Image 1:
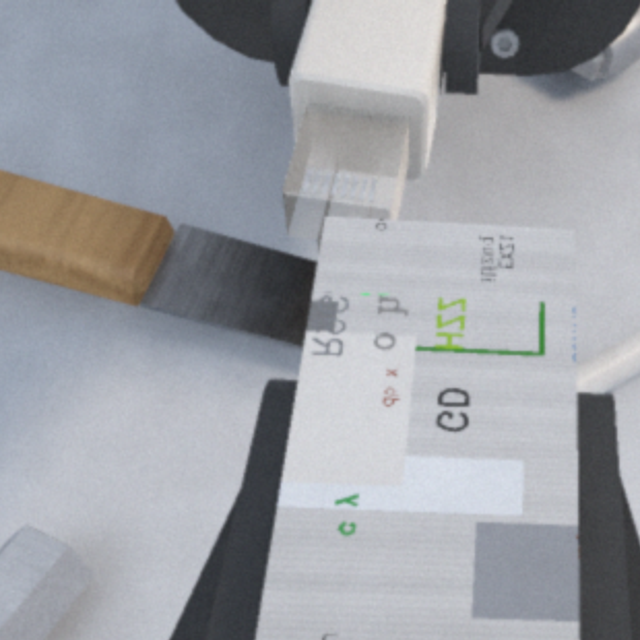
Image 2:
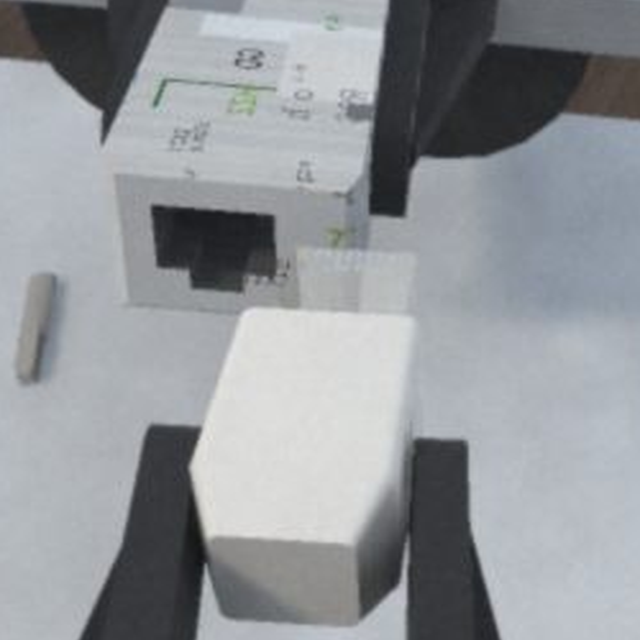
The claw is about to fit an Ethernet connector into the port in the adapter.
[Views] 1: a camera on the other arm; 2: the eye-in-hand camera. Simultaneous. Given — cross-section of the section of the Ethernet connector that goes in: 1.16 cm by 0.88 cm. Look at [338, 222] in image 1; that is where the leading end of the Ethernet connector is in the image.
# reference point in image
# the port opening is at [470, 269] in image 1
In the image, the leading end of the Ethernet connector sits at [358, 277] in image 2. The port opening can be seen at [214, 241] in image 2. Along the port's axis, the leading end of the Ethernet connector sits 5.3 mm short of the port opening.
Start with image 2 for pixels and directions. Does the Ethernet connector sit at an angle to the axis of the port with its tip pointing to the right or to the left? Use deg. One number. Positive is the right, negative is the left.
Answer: +3.1
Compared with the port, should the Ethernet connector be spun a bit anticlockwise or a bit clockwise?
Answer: clockwise
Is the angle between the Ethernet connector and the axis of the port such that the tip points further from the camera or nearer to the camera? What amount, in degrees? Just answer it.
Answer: Nearer, 1.0°
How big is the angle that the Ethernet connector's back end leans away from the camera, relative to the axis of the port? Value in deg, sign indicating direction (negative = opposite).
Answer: +1.0
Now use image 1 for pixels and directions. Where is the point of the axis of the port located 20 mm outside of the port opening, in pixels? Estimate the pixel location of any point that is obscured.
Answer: [477, 144]
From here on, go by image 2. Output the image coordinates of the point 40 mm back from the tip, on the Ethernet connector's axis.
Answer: [288, 570]
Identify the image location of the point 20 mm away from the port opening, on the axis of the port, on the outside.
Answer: [180, 361]
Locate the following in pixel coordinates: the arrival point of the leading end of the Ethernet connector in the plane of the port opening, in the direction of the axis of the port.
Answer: [362, 248]
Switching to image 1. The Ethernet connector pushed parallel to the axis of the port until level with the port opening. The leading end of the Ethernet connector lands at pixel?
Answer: [332, 258]
